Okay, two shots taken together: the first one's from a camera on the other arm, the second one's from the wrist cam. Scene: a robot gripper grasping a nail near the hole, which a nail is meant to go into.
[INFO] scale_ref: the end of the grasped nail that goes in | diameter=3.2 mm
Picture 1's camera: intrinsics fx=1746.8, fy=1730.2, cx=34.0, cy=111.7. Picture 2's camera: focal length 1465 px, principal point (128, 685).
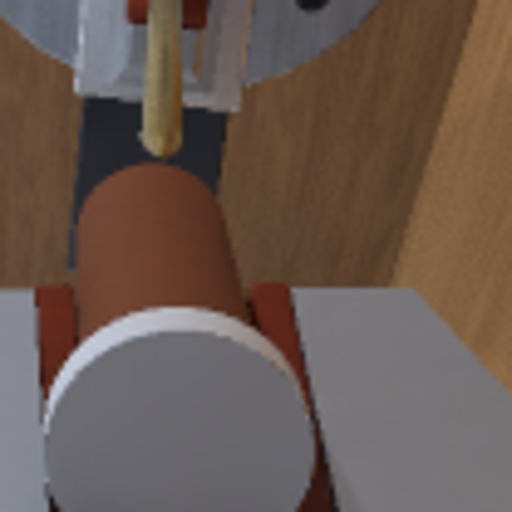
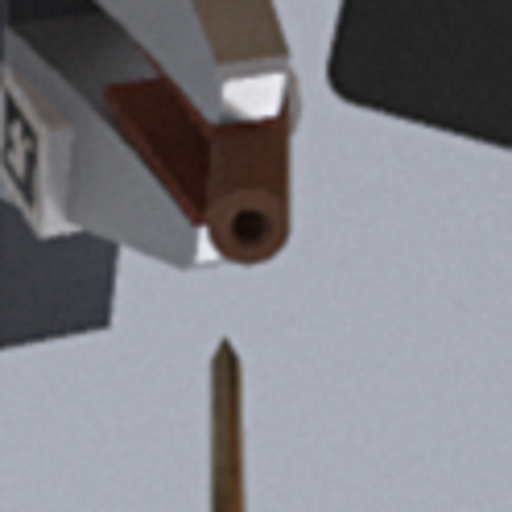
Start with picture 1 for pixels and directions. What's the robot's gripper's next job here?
Tilt the nail's tail end 3 degrees left, pivoting on its leading end. Shift the nail 1.4 mm left and 2.5 mm closer to the camera. Then guide it straight in.

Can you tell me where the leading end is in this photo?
(161, 156)

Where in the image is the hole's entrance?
(151, 234)

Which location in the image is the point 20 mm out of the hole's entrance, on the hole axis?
(140, 142)

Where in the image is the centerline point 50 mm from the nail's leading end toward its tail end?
(165, 2)

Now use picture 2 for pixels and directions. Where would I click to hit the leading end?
(225, 338)

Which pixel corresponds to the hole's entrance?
(248, 228)

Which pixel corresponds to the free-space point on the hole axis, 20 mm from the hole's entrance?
(245, 334)

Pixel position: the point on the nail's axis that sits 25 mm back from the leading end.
(227, 497)

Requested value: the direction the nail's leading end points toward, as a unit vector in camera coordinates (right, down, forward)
[0.04, -0.70, 0.71]

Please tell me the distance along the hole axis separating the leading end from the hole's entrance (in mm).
23.9 mm

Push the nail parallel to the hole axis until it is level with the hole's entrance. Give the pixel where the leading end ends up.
(230, 210)

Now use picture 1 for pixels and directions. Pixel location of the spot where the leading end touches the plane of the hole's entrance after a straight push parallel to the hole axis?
(179, 269)

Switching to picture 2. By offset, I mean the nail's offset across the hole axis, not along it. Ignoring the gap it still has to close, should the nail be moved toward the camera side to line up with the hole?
No

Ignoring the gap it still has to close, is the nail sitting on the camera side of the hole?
Yes

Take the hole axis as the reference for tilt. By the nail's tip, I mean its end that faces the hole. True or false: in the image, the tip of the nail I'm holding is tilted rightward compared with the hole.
False

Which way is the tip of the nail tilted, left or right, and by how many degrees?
Left, 2 degrees
